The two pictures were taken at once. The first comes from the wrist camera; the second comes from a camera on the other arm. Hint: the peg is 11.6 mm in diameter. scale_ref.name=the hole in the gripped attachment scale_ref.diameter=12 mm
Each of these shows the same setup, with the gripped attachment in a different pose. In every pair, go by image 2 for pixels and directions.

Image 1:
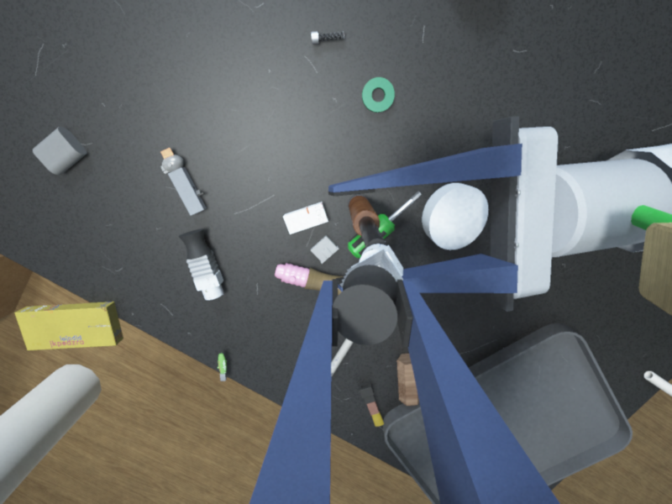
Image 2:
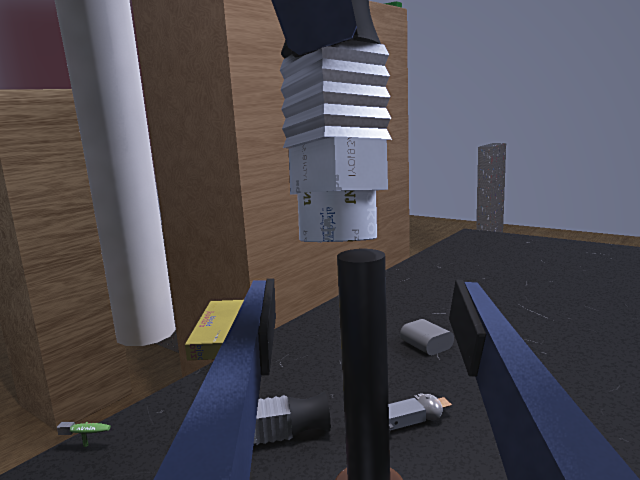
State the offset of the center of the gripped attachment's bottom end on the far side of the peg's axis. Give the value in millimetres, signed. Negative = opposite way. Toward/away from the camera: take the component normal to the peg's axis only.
-0.3
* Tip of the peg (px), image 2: (360, 255)
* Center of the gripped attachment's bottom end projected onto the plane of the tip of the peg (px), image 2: (338, 256)
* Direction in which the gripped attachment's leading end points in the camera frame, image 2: [0.04, 1.00, 0.06]

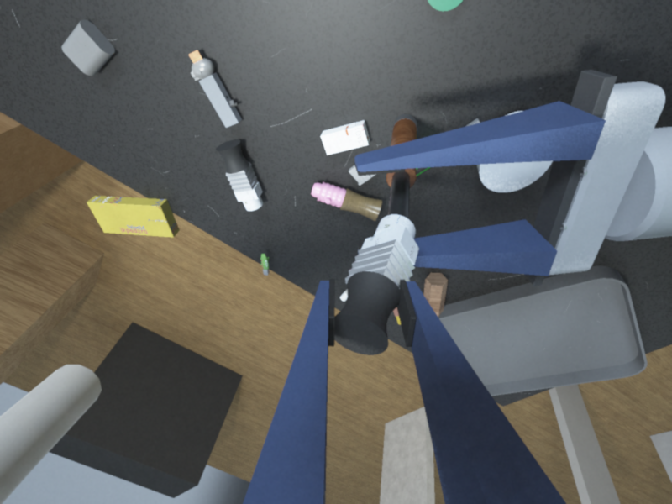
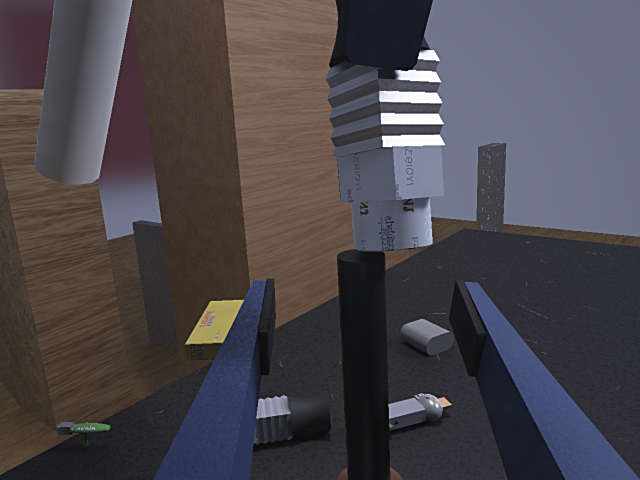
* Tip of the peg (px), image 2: (360, 255)
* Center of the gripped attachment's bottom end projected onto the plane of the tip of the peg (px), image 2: (393, 253)
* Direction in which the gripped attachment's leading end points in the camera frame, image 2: [0.08, 0.99, 0.08]

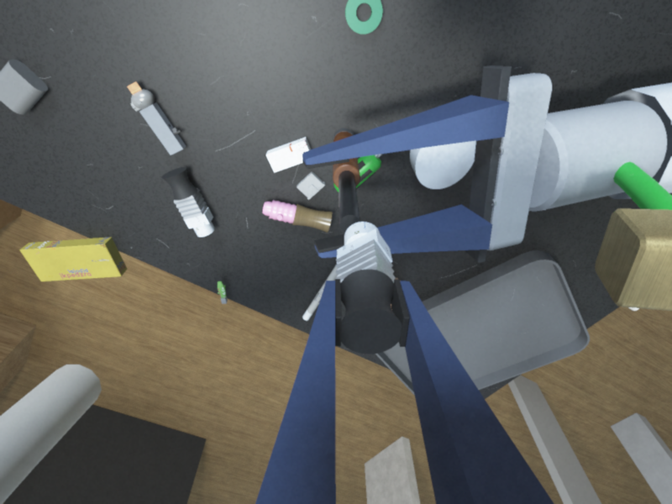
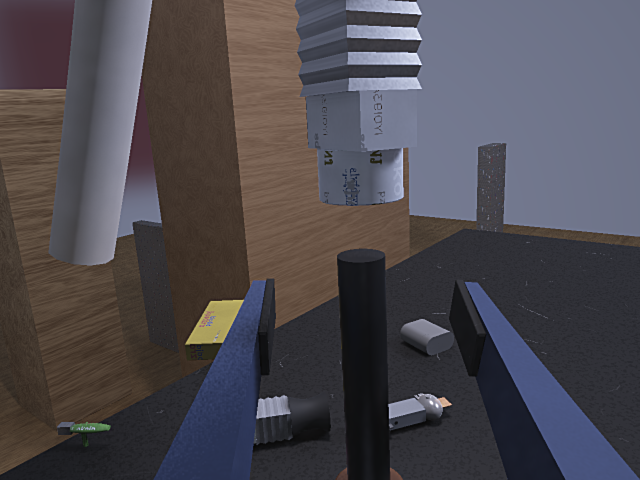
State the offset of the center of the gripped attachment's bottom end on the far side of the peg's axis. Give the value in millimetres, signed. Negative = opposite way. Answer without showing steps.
-5.8
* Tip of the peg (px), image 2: (360, 255)
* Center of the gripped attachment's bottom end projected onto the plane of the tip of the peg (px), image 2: (363, 262)
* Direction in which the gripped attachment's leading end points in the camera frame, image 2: [0.05, 0.97, 0.23]
